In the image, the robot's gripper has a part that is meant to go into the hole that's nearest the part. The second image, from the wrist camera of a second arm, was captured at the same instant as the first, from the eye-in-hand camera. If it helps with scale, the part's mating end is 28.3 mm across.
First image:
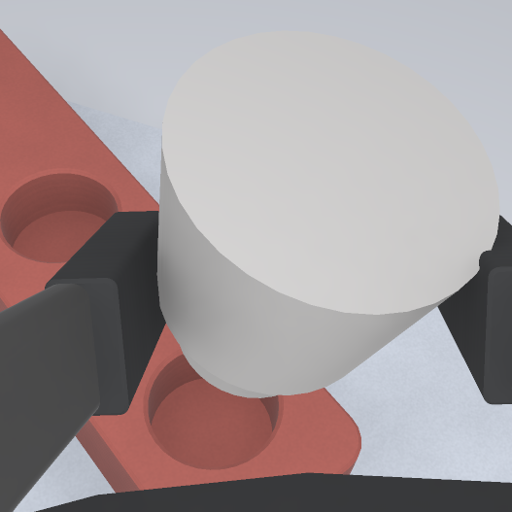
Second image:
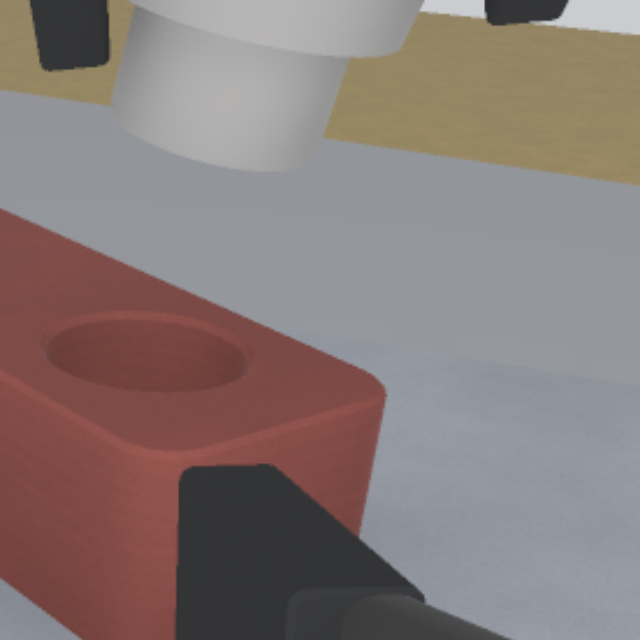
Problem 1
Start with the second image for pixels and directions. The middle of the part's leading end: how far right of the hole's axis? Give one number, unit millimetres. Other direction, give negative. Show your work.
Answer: Tip at x=211, y=133, hole at x=146, y=349
Gap along the axis ≈ 31.4 mm
Pushed straight in, it lands at x=184, y=351
Its miss has a component of 38.1 px right
Scale that way ≈ 6.99 px/mm
Offset = 38.1 / 6.99 = 5.5 mm
=> 5.5
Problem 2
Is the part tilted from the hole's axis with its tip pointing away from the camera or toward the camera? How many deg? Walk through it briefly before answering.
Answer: Tip at x=211, y=133
10 mm back along its center line: x=233, y=58
If it were straight, that would be at x=220, y=56
The difference has a component of 0.7 px toward the camera
At about 1.56 px/mm, that's 0.7 / 1.56 = 0.4 mm
Its upper end leans asin(0.4 / 10) = 2° that way, so its tip points away from the camera
=> away, 2°
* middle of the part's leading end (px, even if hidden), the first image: x=248, y=330
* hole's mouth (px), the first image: x=214, y=401
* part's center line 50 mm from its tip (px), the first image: x=331, y=171
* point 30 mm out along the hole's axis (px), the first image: x=219, y=333
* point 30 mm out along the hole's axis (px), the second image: x=168, y=141
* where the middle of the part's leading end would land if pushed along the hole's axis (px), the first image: x=239, y=402
